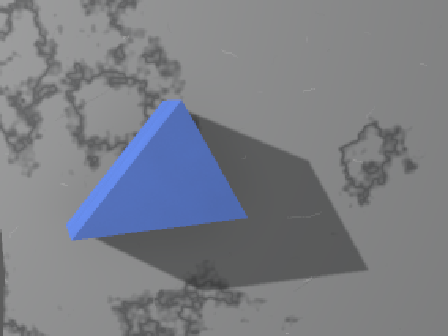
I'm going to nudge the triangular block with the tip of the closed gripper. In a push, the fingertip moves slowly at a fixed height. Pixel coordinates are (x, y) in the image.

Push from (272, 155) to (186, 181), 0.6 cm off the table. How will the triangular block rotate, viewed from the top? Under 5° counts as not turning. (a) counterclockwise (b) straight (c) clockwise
c
